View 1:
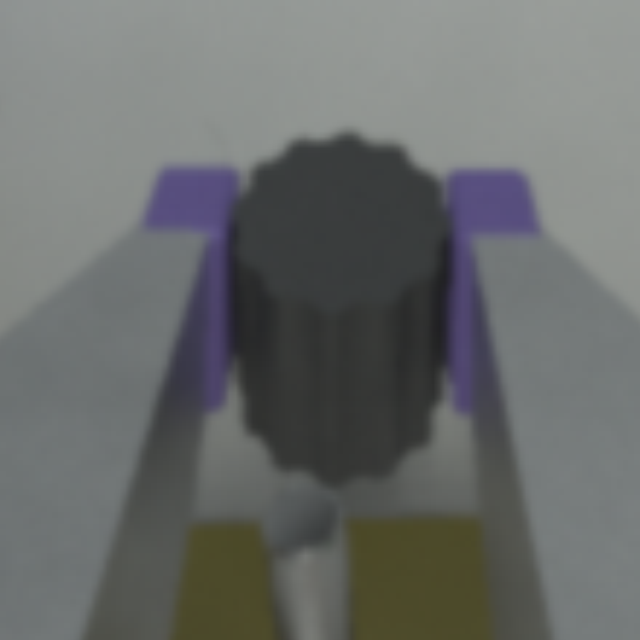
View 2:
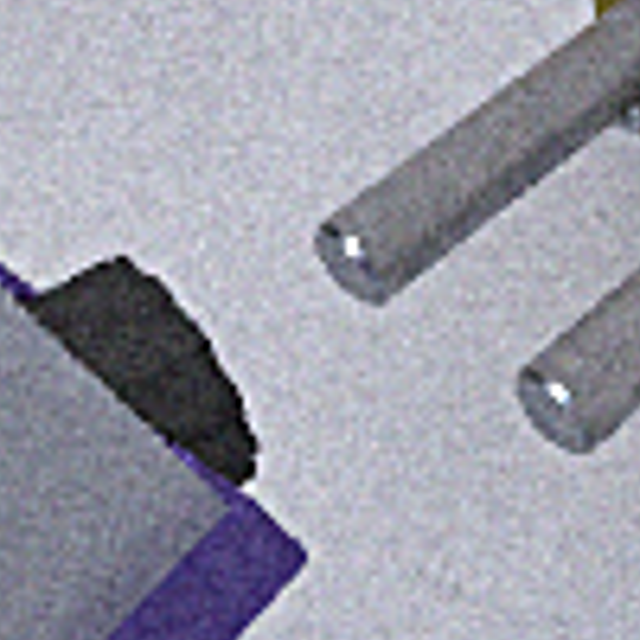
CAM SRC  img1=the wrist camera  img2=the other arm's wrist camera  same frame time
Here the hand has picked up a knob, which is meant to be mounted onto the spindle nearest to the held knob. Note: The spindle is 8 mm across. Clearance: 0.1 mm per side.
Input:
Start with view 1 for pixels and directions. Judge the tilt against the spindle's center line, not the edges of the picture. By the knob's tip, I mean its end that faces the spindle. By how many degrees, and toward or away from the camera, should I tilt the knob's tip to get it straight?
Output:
6 degrees, toward the camera.
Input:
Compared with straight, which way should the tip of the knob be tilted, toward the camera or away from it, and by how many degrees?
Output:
Toward the camera, 6°
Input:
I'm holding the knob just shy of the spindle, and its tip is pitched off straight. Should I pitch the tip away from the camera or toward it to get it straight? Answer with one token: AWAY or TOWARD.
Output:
TOWARD
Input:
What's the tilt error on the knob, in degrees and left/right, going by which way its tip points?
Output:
3° left
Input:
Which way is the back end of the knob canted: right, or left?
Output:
It's canted right.
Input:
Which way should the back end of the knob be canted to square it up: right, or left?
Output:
It should be canted left.
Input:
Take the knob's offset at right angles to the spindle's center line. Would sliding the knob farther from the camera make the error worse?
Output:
Yes
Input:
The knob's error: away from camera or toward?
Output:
Away from the camera.
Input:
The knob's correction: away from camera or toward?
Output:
Toward the camera.
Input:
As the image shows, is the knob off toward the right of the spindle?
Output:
Yes
